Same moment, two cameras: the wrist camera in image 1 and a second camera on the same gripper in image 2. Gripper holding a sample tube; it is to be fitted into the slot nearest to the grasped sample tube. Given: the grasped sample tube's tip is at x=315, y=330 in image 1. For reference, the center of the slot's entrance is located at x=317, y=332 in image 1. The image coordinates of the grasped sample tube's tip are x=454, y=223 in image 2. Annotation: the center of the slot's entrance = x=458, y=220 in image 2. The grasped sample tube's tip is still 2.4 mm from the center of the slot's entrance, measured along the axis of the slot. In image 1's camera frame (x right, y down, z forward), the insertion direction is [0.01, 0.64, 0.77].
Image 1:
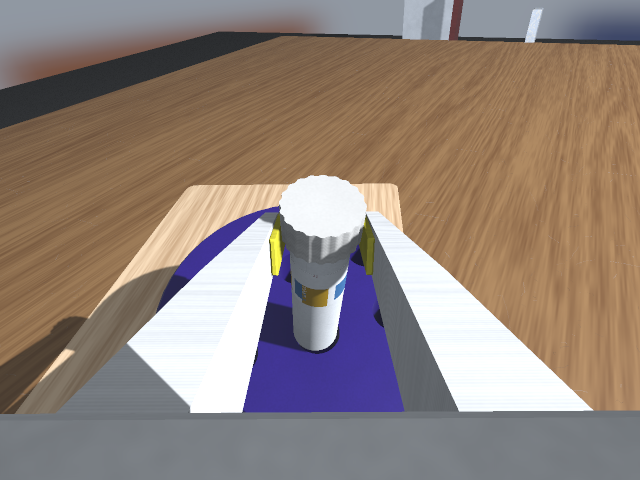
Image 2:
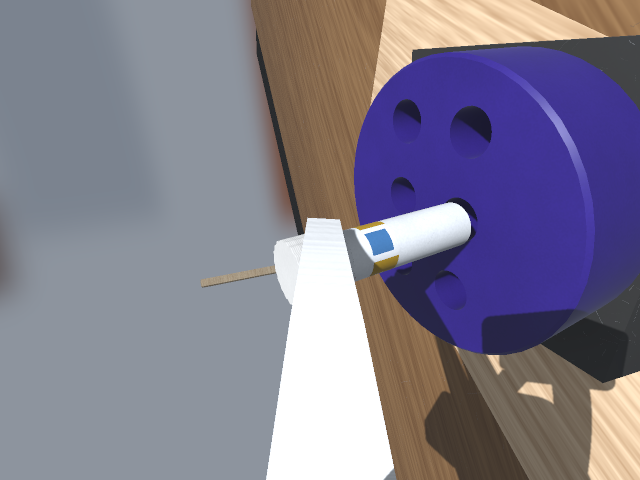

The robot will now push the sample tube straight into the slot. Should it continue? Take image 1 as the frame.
No. Swing the sample tube's back end 3° left, pivoting on its tip. Move the sample tube 1 mm right. Then guide it straight in.
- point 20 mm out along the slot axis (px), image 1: x=316, y=309
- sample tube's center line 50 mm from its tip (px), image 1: x=319, y=260
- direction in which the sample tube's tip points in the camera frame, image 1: [-0.04, 0.63, 0.78]
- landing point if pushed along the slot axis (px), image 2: x=458, y=222
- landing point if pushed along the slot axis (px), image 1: x=315, y=333
